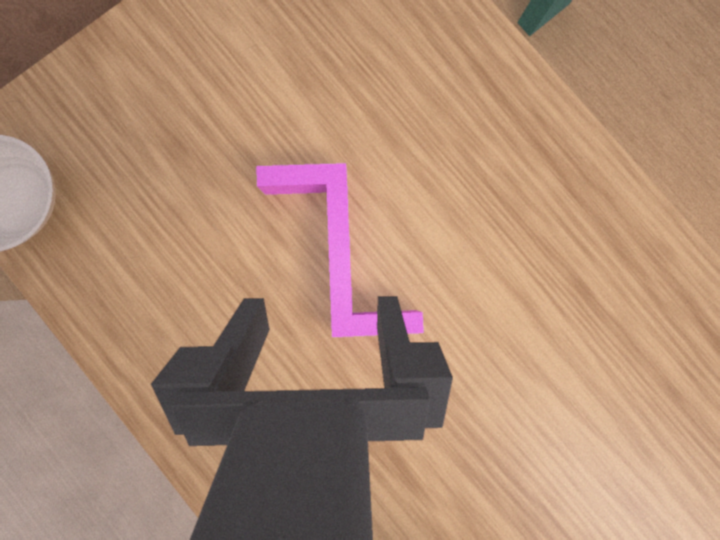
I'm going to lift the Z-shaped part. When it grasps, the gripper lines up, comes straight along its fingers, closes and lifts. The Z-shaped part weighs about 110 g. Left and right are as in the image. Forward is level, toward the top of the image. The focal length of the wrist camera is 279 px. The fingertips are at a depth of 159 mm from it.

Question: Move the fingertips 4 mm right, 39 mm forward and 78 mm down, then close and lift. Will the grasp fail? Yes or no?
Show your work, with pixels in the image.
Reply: Open fingertips: (301, 257) and (373, 256)
Their height above the table: 30 mm
Way in: clear.
Between the pads: nothing. They close 2 mm short of it.
Answer: Yes

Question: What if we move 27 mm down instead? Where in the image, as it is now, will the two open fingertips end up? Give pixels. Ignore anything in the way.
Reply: (280, 308) and (373, 306)

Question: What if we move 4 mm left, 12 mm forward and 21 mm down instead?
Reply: (271, 289) and (367, 288)
